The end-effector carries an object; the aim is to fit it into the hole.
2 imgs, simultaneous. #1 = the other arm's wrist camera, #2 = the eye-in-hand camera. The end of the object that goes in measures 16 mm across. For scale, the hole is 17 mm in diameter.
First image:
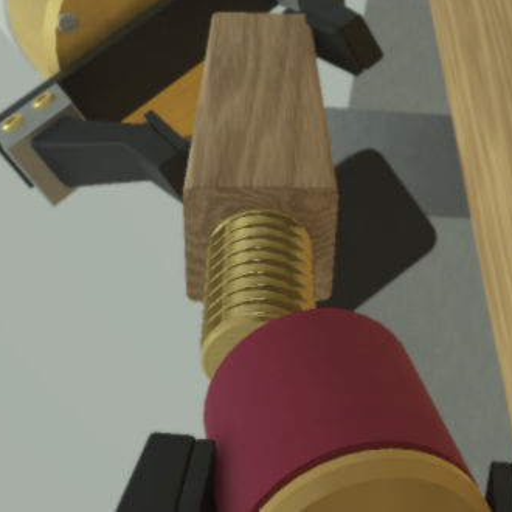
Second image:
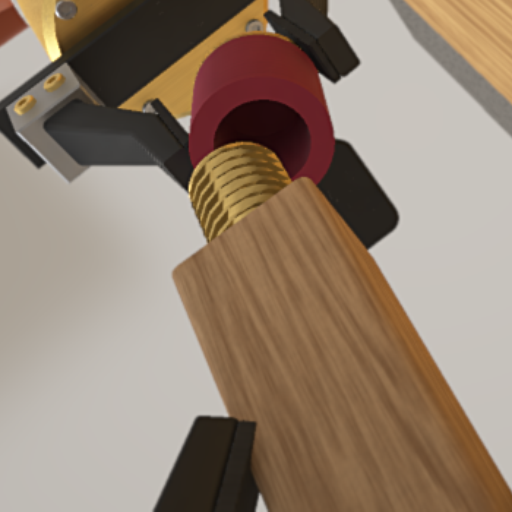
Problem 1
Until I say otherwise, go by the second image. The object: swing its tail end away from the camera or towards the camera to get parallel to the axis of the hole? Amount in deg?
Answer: towards, 8 degrees

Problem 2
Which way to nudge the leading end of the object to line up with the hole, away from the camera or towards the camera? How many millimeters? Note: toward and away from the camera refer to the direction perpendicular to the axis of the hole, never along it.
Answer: towards, 0.2 mm

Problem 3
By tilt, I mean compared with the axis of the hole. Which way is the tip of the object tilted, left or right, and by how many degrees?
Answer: Left, 15 degrees

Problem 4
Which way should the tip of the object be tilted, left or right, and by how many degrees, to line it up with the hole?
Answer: Right, 15 degrees
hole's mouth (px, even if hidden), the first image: (312, 404)
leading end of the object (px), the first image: (259, 361)
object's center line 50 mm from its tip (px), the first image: (260, 143)
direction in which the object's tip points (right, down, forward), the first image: [0.08, 0.52, -0.85]
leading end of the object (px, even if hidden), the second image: (235, 182)
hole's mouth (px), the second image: (262, 144)
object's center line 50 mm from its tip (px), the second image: (350, 409)
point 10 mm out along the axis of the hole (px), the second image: (264, 169)
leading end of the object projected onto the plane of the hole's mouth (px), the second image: (235, 147)
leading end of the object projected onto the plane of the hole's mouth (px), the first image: (276, 425)

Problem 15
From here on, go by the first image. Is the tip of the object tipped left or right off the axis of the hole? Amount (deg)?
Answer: left, 12 degrees
